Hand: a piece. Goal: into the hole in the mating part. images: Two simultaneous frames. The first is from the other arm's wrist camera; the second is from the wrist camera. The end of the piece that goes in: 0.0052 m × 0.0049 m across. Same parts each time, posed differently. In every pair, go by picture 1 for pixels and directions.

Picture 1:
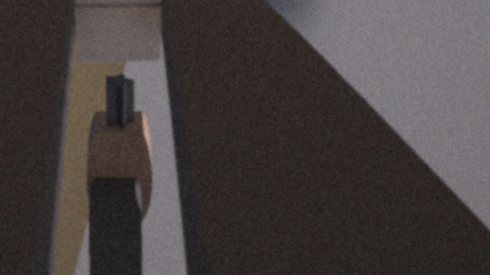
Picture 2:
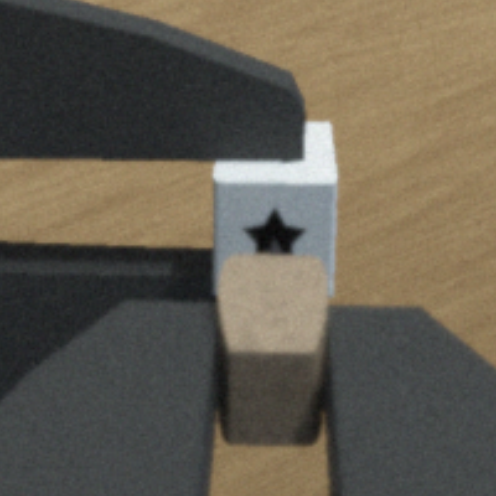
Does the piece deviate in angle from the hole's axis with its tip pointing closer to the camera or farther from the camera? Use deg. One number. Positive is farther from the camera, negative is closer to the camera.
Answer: 0
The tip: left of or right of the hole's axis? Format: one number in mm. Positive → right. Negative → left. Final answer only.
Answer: 0.0

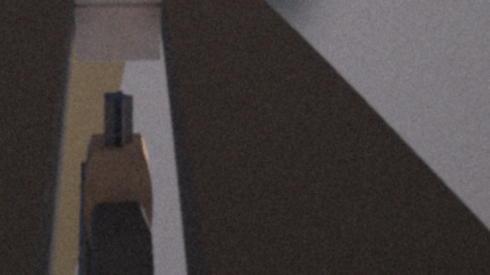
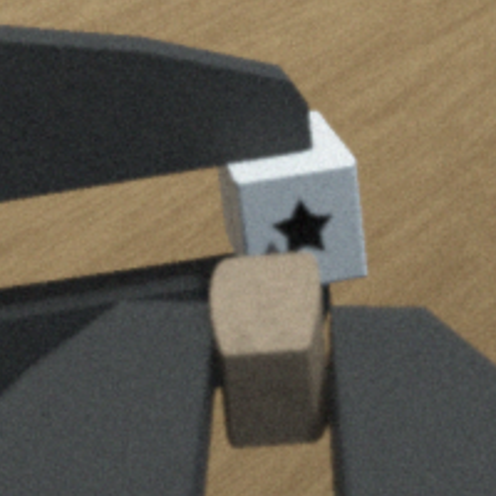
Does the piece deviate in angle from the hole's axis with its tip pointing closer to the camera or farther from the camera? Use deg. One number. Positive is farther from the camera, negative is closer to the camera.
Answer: +9
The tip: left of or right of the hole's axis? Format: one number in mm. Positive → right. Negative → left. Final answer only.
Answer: -0.3

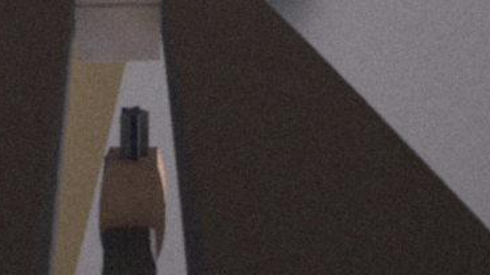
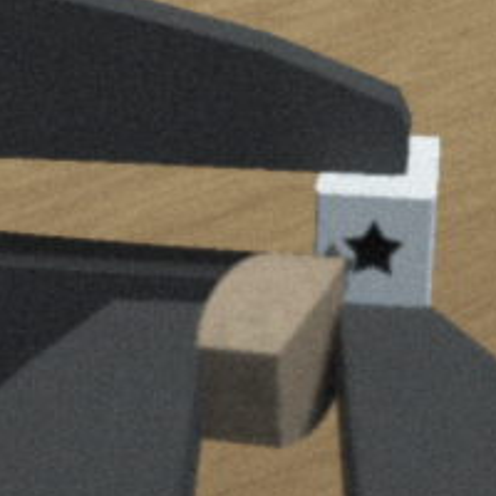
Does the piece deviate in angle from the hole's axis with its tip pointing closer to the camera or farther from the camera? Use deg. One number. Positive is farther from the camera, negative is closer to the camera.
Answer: +9
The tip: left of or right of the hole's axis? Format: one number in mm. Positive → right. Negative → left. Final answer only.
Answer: +2.5
